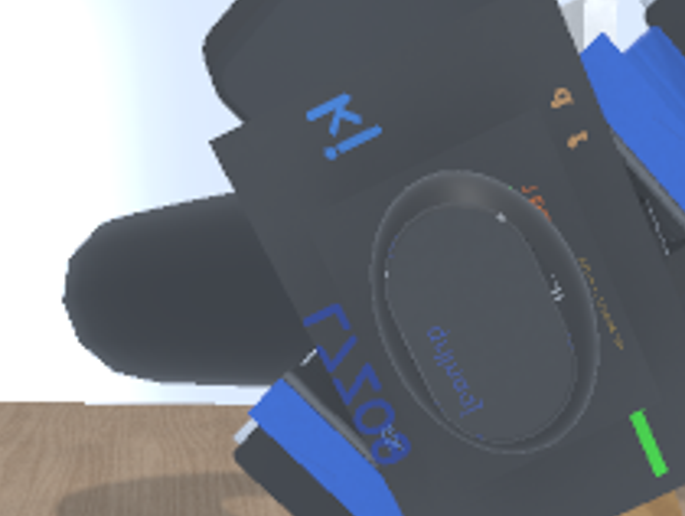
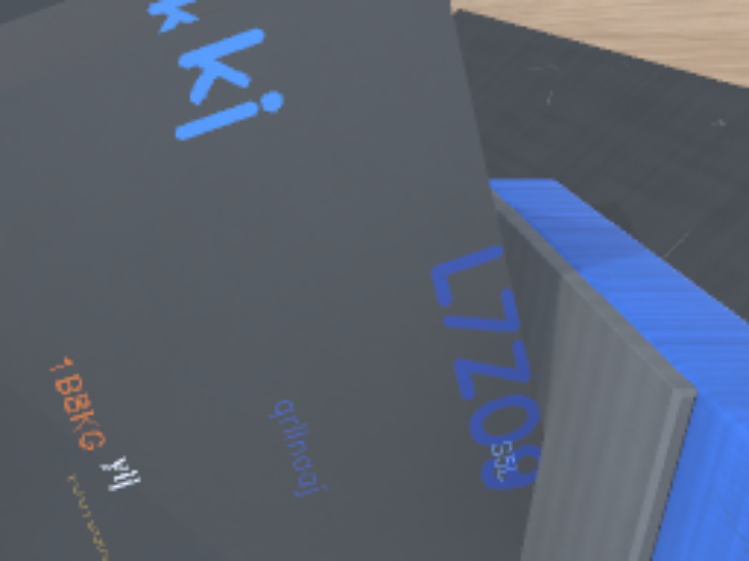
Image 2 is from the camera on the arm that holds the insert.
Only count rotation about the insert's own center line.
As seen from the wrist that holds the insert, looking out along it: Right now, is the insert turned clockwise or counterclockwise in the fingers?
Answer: Counterclockwise
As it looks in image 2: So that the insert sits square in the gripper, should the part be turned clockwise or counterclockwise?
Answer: Clockwise
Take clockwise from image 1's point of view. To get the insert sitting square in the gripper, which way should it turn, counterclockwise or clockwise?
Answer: Counterclockwise
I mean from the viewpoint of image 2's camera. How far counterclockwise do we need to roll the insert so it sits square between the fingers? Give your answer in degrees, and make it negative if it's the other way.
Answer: -20
